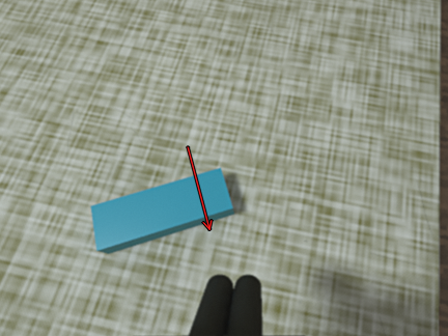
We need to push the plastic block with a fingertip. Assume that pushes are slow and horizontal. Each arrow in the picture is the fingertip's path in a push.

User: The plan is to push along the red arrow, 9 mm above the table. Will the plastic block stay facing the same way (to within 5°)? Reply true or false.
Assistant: false
